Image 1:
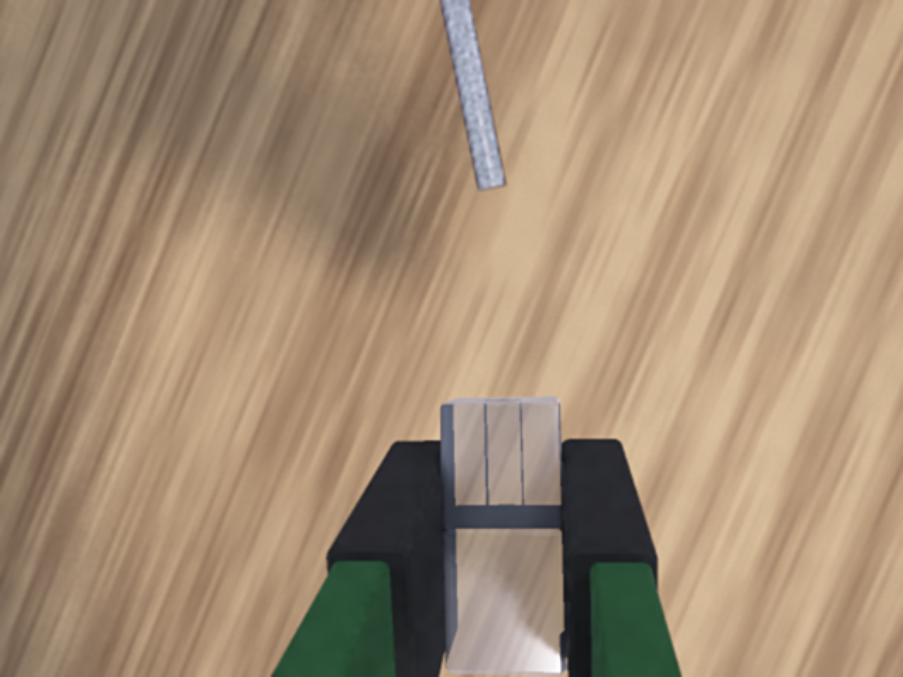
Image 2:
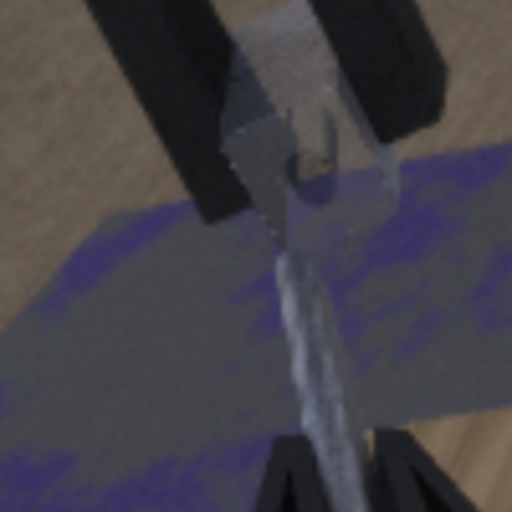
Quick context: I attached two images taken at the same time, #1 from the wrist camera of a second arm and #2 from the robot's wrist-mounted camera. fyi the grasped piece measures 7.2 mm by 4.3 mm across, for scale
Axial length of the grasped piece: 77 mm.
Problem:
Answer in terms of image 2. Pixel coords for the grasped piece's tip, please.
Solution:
(301, 279)
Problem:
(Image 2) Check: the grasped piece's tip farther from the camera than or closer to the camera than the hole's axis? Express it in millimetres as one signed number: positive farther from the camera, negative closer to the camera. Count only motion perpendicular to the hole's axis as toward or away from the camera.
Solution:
-3
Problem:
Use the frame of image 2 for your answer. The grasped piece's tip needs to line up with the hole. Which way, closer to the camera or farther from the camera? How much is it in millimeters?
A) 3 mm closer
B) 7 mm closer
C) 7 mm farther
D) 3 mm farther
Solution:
D
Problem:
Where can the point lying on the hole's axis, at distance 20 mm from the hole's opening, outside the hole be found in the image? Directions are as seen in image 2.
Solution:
(309, 257)
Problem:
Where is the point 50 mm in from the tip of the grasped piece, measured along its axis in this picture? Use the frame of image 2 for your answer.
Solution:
(343, 468)
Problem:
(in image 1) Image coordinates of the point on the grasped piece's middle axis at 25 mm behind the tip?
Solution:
(456, 11)
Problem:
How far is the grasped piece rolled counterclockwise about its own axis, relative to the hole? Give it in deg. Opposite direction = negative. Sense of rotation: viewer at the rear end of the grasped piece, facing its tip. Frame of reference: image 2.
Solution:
4
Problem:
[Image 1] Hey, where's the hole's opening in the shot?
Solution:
(502, 399)
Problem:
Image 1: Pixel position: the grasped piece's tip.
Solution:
(492, 188)
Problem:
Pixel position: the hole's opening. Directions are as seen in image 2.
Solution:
(311, 178)
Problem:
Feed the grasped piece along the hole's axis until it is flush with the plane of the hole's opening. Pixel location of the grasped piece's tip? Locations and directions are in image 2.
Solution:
(305, 156)
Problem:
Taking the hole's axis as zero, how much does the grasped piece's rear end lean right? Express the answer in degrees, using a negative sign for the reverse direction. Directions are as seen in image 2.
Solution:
5
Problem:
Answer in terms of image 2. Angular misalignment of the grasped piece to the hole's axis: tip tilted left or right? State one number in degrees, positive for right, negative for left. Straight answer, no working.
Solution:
-5
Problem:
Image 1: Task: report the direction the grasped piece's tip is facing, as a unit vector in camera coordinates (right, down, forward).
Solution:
[0.20, 0.98, 0.08]
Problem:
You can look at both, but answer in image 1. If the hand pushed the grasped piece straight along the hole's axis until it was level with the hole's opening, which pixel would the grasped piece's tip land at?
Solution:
(497, 401)
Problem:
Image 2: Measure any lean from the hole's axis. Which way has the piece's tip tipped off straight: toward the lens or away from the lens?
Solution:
Away from the lens, by 11°.
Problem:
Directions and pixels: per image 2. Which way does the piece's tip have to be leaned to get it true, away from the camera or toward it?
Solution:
Toward
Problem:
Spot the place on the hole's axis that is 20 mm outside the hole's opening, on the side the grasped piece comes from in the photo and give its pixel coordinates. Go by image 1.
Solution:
(499, 262)
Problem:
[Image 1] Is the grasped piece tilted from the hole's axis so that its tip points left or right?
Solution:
right
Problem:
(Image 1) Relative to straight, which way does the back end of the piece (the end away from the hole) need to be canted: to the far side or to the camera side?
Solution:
Far side
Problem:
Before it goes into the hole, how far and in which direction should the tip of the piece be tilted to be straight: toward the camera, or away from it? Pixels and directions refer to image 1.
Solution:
7° toward the camera
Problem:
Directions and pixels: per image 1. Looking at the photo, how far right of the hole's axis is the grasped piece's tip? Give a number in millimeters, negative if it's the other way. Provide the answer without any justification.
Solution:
-1
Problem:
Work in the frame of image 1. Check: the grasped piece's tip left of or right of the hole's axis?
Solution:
left
